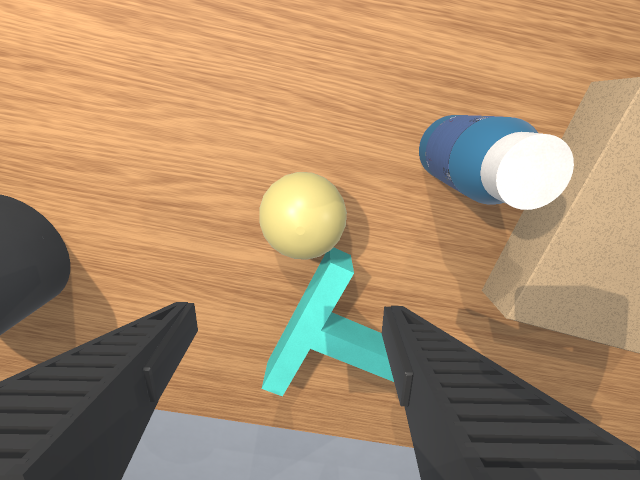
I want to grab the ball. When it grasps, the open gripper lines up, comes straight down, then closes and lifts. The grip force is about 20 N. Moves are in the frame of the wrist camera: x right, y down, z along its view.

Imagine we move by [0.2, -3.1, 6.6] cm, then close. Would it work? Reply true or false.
false

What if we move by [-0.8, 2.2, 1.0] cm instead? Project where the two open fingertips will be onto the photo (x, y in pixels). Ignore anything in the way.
[183, 372] and [354, 375]

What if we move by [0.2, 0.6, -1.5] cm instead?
[183, 347] and [398, 351]

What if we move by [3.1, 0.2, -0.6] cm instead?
[287, 326] and [483, 329]

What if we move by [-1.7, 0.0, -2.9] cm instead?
[87, 342] and [336, 347]
